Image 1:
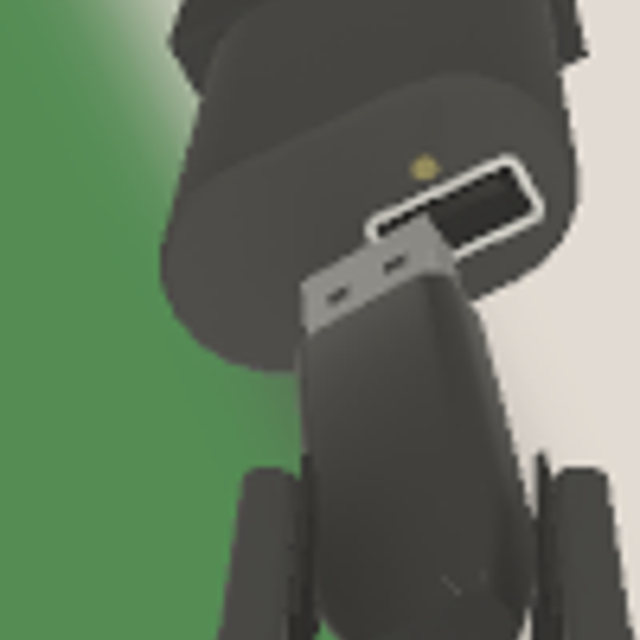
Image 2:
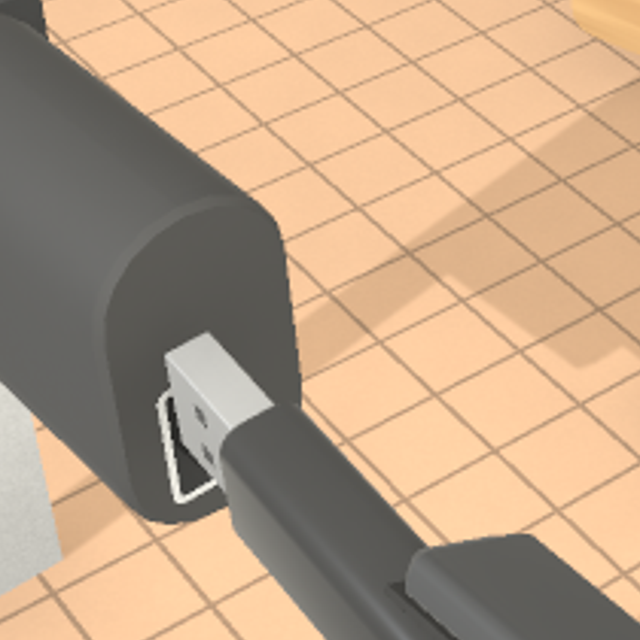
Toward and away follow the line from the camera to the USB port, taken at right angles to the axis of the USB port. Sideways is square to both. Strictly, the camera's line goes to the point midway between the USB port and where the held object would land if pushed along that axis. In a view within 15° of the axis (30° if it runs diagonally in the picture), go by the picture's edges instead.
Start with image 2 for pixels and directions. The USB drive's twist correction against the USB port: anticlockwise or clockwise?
The twist correction is clockwise.
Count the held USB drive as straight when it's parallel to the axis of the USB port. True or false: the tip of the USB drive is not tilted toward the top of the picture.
False
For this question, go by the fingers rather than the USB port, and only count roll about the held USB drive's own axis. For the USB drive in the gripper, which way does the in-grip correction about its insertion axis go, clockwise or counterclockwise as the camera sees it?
clockwise
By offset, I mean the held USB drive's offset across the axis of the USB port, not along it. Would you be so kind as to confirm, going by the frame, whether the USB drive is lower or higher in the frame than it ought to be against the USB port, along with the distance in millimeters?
Higher, 3.1 mm
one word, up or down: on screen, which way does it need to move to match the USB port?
down
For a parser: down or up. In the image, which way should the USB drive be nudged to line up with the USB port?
down
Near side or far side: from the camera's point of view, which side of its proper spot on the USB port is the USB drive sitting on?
Near side
